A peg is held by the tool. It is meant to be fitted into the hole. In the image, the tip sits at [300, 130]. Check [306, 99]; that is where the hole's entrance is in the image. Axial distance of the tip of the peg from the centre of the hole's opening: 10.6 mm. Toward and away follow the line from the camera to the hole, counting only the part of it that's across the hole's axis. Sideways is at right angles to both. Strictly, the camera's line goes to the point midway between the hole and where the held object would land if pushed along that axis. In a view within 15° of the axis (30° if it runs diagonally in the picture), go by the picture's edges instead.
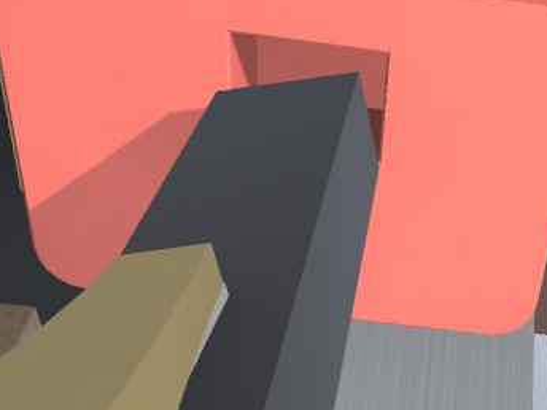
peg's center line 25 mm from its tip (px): [281, 180]
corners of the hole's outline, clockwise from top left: [229, 33], [387, 54], [378, 161], [231, 142]
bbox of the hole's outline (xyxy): [229, 33, 387, 161]
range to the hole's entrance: 22.4 cm
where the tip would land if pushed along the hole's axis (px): [307, 112]
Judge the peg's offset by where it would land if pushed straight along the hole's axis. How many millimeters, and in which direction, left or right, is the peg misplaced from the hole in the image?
1.1 mm, right
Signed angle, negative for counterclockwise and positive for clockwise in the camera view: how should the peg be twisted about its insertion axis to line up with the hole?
15.6°
